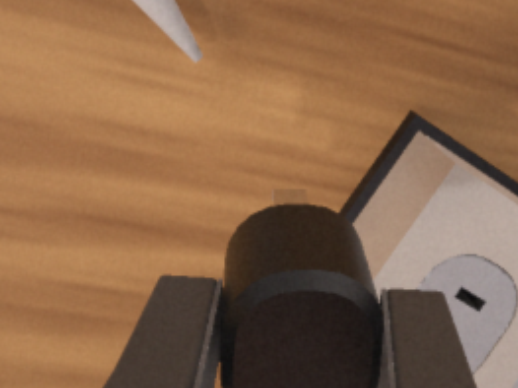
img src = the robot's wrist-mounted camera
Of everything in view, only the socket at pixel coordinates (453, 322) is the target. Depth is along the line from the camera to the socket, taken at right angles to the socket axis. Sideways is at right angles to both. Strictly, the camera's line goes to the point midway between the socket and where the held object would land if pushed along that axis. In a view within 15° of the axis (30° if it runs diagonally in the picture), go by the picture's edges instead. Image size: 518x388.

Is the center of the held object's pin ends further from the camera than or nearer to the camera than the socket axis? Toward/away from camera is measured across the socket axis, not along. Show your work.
Tip at x=287, y=222, socket at x=453, y=322
Gap along the axis ≈ 4.6 mm
Pushed straight in, it lands at x=283, y=212
Its miss has a component of 185.4 px nearer to the camera
Scale that way ≈ 4.13 px/mm
Offset = 185.4 / 4.13 = 44.9 mm
=> nearer

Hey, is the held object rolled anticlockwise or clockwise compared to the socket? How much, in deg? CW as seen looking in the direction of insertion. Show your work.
Across its tip, its midline runs from x=271, y=222 to x=303, y=222
Matched to the socket, that would run from x=274, y=214 to x=300, y=230
So it's rolled about 33° anticlockwise
=> anticlockwise, 33 degrees

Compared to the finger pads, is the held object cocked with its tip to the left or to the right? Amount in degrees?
left, 6 degrees

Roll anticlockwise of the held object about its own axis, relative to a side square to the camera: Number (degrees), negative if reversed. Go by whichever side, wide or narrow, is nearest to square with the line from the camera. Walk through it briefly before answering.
Across its tip, its midline runs from x=271, y=222 to x=303, y=222
Square to the camera, that would run from x=271, y=224 to x=303, y=220
So it's rolled about 8° clockwise
=> -8

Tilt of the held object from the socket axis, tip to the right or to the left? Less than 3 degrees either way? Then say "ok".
right

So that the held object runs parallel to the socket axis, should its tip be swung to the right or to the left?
left

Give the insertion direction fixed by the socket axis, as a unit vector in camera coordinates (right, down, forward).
[-0.24, -0.18, 0.95]

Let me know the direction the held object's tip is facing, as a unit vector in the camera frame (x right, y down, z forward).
[-0.10, -0.22, 0.97]
